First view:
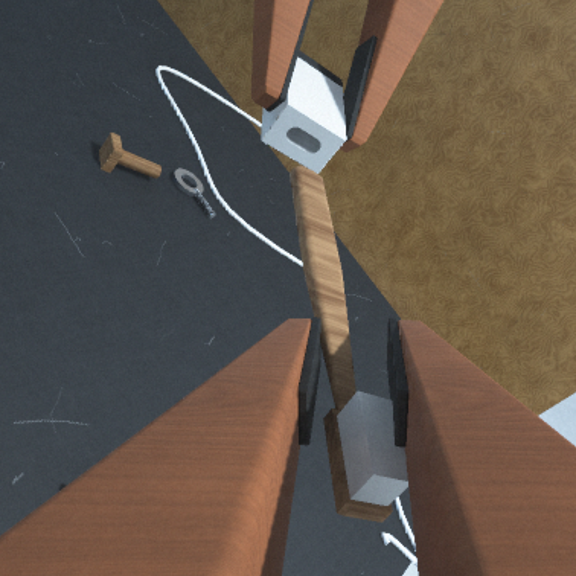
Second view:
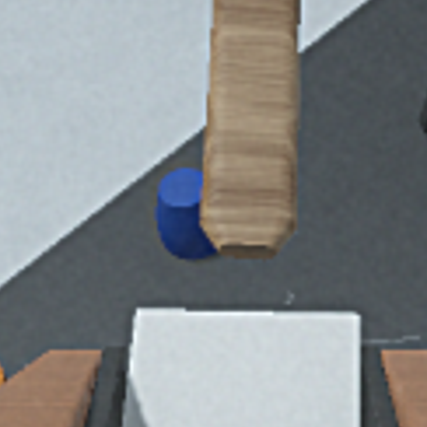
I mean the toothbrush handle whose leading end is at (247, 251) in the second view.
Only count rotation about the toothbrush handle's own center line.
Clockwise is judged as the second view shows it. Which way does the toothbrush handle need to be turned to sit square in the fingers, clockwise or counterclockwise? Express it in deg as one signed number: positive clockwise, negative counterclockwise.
29.8
